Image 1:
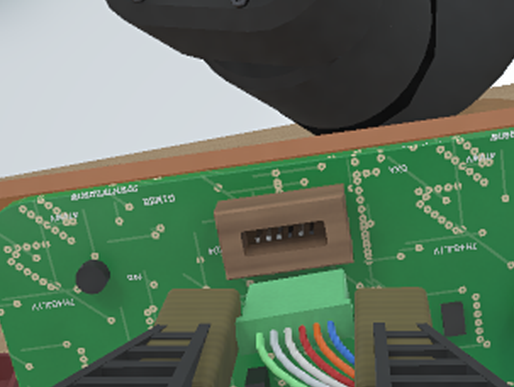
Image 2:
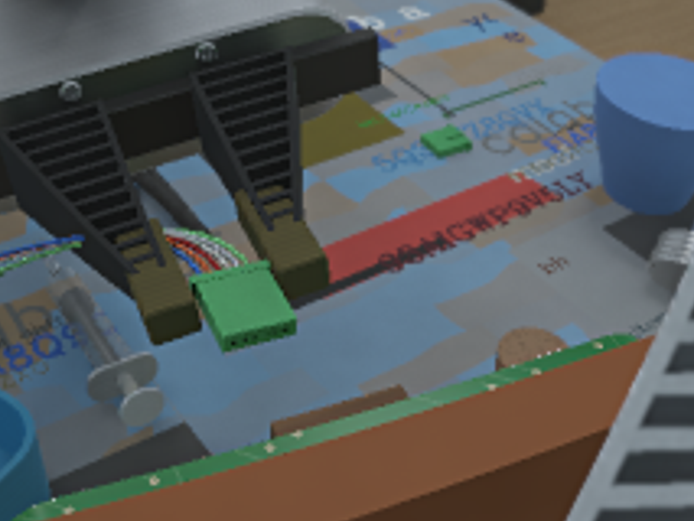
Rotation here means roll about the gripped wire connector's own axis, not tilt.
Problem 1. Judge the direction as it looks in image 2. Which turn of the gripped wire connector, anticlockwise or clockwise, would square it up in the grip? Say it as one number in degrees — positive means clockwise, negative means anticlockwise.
-9
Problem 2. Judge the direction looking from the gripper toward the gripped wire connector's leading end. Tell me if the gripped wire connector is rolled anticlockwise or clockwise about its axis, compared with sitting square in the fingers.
anticlockwise
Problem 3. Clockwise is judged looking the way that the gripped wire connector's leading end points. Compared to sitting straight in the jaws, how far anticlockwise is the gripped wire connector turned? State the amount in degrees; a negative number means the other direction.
+9
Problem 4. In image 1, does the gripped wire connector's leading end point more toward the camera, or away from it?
away
